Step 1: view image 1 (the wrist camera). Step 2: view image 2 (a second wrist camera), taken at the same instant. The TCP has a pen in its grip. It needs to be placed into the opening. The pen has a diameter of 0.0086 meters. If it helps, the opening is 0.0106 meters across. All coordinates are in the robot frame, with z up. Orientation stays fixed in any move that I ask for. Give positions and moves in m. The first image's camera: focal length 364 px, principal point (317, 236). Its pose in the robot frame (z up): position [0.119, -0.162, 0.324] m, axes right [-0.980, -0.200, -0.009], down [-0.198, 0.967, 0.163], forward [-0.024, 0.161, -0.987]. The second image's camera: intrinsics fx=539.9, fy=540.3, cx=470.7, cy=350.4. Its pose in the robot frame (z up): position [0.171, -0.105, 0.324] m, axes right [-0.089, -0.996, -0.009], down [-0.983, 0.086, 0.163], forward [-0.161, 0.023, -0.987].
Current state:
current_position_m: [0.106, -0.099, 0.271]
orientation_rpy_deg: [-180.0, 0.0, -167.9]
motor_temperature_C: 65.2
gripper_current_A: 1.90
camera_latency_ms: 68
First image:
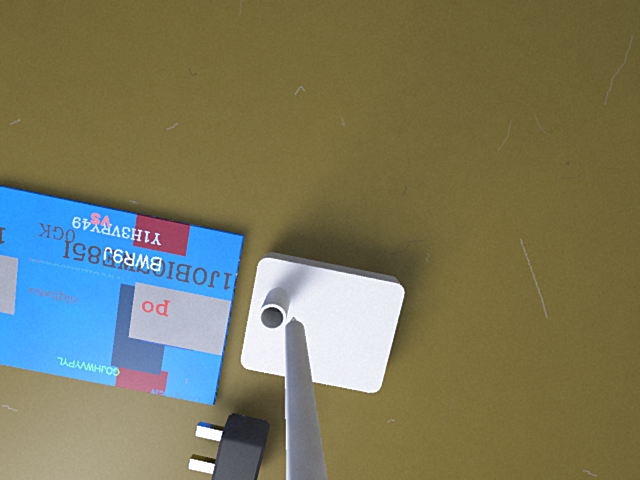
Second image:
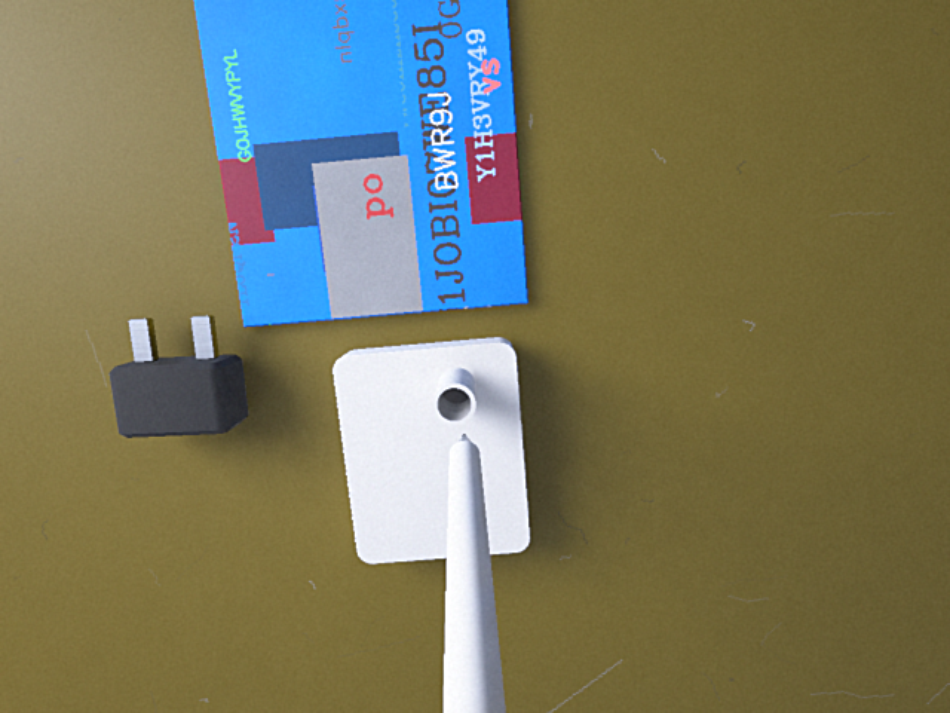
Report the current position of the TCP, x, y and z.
[0.106, -0.099, 0.271]

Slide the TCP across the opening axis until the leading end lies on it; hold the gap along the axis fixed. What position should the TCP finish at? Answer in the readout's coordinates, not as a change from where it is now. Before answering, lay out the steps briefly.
Now at [0.106, -0.099, 0.271]
Move by [0.010, 0.002, 0.000]
x: 0.106 + 0.010 = 0.116
y: -0.099 + 0.002 = -0.097
z: 0.271 + 0.000 = 0.271
=> [0.116, -0.097, 0.271]

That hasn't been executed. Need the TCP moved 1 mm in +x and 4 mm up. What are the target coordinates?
[0.107, -0.099, 0.275]
